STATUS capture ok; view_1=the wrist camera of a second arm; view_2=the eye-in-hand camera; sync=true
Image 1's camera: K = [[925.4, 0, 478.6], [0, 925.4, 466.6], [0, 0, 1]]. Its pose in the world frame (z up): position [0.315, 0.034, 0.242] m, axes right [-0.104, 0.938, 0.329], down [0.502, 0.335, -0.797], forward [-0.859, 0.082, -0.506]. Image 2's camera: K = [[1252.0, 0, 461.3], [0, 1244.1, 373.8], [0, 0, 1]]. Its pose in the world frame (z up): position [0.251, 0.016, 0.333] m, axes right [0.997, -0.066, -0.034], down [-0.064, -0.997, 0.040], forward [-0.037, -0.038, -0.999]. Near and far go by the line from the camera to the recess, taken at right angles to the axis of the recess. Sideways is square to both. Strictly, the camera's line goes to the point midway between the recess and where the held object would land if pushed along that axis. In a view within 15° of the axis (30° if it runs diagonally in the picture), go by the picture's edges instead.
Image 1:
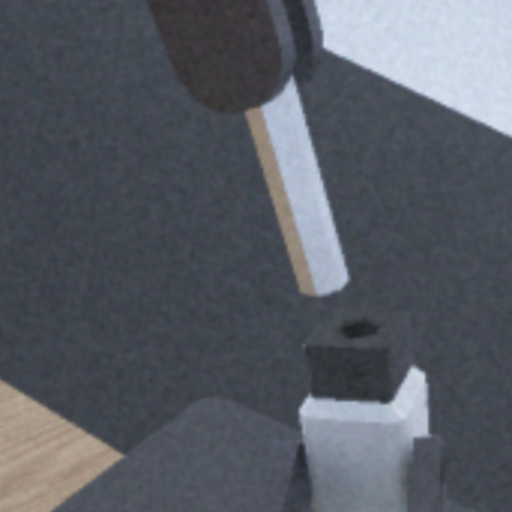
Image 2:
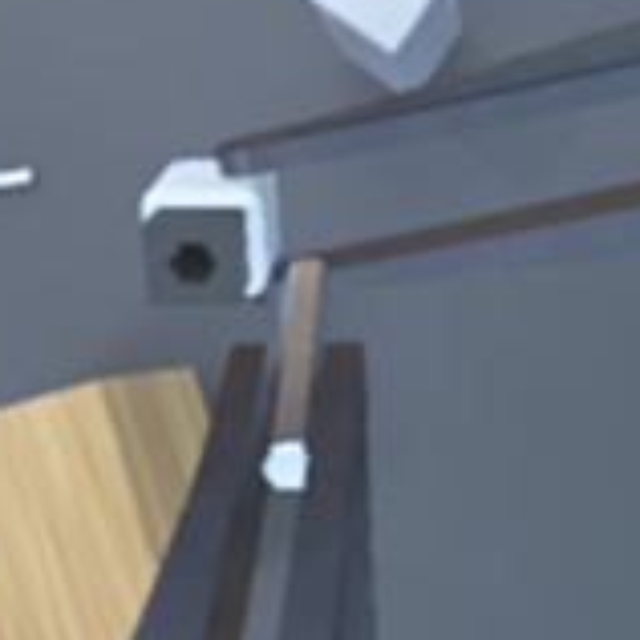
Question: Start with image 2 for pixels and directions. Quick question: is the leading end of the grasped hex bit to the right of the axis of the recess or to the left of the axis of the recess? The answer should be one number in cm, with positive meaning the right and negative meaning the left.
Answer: 1.16
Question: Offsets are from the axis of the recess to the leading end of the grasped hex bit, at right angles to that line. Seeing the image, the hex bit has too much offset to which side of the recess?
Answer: The right
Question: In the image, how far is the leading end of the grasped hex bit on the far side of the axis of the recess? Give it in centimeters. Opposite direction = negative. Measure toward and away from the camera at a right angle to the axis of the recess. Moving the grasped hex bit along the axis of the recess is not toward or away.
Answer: -0.75
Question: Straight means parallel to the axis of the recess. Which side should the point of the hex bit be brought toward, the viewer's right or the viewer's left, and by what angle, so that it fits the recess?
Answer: The viewer's right, 6°
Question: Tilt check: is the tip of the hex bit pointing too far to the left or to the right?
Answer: left
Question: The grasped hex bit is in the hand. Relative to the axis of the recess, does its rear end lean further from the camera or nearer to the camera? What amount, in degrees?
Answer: Further, 8°
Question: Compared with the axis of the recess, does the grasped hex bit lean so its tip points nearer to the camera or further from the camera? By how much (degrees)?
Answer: Nearer, 8°
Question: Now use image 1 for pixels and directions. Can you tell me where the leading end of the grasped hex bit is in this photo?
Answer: (325, 288)
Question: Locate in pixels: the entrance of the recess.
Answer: (358, 328)
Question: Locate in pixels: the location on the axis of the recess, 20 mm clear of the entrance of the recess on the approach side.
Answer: (340, 147)
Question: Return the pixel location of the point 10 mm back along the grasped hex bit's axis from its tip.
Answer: (295, 184)
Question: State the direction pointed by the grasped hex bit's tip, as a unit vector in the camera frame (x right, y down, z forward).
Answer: [0.19, 0.83, 0.52]
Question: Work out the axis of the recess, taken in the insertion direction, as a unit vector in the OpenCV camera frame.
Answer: [0.02, 0.85, 0.53]
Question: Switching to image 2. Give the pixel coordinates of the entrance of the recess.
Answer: (192, 264)
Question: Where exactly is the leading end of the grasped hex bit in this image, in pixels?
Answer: (309, 276)
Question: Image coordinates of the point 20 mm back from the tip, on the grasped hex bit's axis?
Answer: (298, 380)
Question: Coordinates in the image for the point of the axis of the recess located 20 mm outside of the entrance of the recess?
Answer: (155, 328)
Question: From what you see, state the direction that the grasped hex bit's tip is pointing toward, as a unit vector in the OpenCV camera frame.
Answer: [-0.05, -0.53, 0.85]
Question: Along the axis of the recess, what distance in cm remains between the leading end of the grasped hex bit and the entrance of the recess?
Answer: 1.01 cm
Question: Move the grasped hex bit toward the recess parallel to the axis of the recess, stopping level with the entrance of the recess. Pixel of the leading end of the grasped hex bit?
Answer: (318, 247)
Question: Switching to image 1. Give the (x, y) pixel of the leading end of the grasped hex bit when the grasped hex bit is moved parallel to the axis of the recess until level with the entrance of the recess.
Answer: (336, 383)
